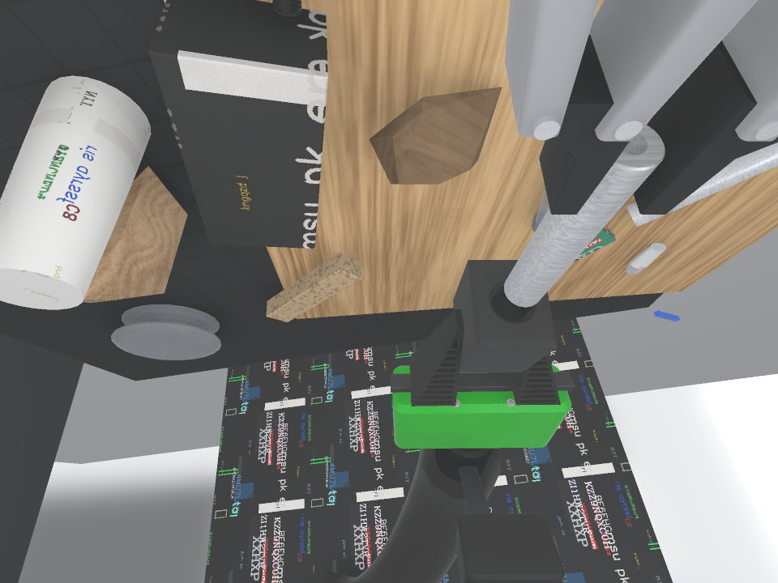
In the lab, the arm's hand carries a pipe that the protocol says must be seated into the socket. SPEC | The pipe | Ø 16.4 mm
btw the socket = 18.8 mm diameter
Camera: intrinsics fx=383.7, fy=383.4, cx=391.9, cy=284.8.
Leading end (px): [522, 289]
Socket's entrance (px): [512, 301]
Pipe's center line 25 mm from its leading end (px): [542, 262]
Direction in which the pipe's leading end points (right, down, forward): [0.01, 0.42, 0.91]
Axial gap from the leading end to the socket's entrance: 10.6 mm
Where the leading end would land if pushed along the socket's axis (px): [515, 299]
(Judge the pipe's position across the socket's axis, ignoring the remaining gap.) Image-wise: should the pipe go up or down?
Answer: Down
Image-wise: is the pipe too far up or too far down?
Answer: Too far up
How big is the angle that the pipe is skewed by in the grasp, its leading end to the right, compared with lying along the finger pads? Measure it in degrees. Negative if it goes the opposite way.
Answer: 1
